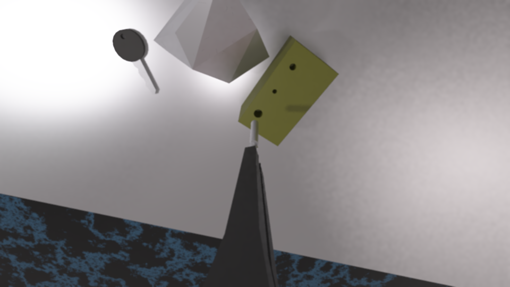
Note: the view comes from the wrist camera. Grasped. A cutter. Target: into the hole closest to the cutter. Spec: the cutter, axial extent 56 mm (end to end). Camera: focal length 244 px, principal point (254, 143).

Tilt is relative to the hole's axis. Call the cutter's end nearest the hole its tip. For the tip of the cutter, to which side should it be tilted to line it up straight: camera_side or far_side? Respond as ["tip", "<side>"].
["tip", "far_side"]
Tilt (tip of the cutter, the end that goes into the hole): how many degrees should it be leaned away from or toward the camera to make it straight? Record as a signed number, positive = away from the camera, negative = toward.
5.4°
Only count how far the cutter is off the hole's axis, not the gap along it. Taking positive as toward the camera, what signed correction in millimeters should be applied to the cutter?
-3 mm
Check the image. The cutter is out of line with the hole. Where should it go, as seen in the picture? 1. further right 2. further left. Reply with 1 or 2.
1
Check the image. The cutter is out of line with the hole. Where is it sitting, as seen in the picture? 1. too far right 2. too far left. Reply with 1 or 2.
2
